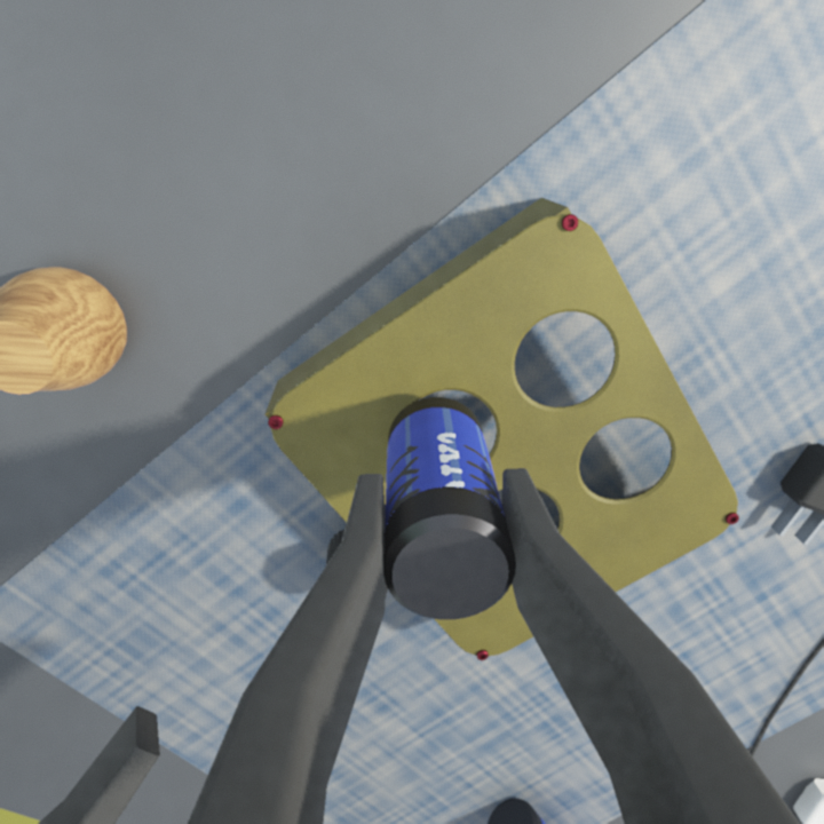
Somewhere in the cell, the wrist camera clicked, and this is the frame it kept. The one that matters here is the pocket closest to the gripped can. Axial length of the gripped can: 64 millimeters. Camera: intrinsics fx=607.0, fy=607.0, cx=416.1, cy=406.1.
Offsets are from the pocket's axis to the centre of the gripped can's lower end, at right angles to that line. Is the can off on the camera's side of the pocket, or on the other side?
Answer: the camera's side

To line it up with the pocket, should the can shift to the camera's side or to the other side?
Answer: the other side

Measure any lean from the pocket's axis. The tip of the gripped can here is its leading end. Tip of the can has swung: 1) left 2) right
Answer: 2

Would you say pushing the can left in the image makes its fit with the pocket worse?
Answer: Yes

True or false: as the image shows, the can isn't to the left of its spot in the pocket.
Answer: False
